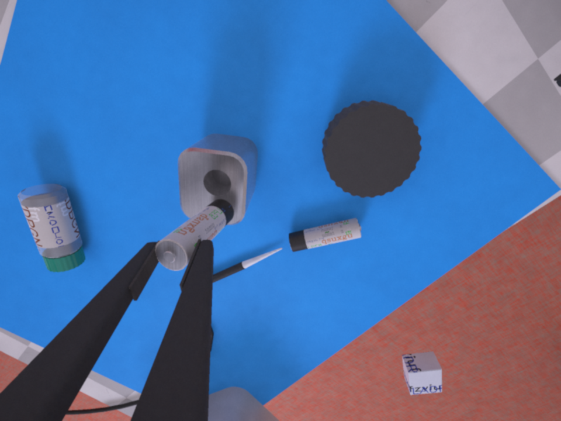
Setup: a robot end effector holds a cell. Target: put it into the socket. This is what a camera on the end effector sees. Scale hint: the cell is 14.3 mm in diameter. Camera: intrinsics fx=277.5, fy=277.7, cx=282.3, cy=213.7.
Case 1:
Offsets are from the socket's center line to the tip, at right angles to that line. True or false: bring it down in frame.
False
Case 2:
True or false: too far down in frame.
True
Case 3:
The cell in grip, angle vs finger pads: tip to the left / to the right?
Right
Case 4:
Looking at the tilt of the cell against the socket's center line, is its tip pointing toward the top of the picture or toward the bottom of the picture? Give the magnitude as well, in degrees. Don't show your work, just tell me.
Down, 4°
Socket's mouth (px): [217, 183]
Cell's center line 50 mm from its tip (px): [170, 255]
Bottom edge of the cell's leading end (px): [223, 222]
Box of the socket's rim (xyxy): [203, 169, 231, 196]
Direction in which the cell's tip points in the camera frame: [0.21, -0.36, 0.91]
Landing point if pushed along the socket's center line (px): [223, 209]
